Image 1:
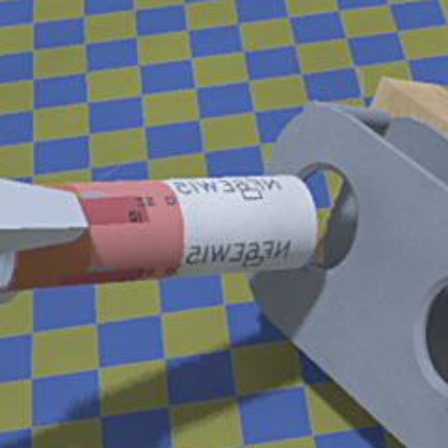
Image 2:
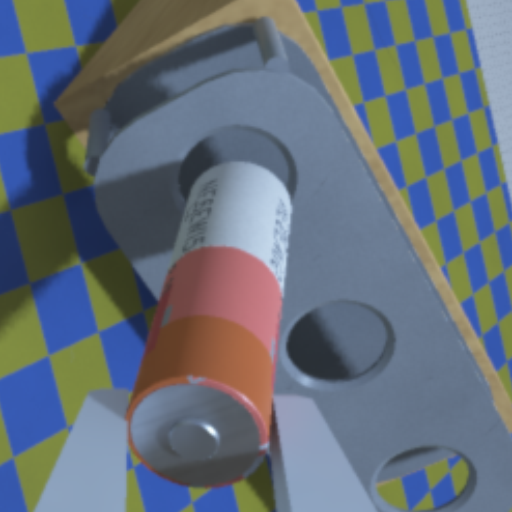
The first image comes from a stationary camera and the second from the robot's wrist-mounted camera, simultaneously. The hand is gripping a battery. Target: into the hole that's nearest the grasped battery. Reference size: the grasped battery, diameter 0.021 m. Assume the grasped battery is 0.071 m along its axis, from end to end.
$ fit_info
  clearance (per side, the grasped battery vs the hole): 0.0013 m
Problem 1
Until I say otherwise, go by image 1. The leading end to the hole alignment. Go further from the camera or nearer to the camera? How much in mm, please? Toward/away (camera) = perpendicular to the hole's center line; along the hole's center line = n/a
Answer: 0.9 mm further
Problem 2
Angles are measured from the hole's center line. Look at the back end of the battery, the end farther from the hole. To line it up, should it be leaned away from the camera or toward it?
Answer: Toward it
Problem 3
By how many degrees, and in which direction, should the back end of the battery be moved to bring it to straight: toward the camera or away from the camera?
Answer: 9°, toward the camera
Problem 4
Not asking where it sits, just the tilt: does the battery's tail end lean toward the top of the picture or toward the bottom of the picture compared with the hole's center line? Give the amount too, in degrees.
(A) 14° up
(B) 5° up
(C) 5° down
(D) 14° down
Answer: C
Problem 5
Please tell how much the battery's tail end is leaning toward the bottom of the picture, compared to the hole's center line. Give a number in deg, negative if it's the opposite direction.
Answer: 5
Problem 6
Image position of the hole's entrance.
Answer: x=318, y=220
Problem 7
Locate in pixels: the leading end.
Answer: x=292, y=222
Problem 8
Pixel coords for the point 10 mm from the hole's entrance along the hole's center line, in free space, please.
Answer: x=286, y=219
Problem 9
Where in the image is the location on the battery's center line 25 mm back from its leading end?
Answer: x=196, y=227
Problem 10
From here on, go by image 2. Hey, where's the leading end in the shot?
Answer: x=239, y=206
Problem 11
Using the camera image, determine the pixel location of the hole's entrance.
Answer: x=233, y=182
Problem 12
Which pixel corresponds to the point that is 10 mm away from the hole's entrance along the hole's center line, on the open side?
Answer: x=237, y=205
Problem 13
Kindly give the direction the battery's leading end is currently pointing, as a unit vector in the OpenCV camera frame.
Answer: [0.19, -0.47, 0.86]
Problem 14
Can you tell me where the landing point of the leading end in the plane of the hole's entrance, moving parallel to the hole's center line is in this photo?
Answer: x=235, y=186
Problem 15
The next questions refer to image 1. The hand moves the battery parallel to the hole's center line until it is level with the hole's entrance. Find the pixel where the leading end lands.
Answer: x=321, y=223
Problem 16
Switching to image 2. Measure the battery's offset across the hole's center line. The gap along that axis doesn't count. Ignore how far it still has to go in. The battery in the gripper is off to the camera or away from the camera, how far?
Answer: Away from the camera, 1.1 mm.
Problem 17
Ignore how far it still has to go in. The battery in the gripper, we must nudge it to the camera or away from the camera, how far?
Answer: To the camera, 1.1 mm.
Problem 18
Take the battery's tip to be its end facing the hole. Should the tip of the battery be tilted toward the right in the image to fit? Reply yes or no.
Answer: no
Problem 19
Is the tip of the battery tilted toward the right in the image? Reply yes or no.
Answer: yes
